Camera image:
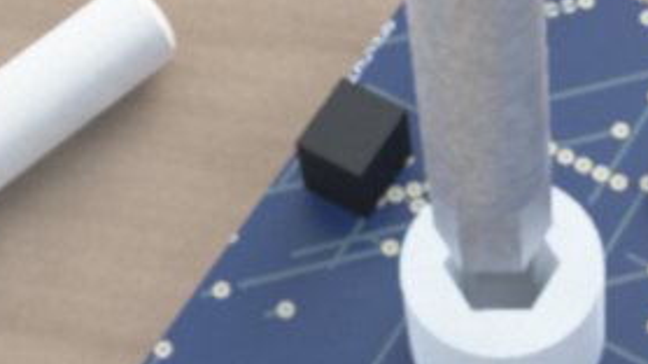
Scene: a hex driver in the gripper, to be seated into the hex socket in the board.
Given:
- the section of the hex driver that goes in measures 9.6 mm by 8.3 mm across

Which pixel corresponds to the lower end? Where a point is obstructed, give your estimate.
(493, 228)

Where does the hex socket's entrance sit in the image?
(501, 263)

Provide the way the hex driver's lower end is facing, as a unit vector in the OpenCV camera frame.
[0.05, 0.61, 0.79]

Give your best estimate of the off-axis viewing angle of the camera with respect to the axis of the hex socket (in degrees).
27.9

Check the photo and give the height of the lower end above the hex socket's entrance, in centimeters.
0.73

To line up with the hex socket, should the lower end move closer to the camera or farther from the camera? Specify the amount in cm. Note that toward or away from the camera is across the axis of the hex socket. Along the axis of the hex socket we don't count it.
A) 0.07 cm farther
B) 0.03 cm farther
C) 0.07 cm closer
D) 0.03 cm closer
A
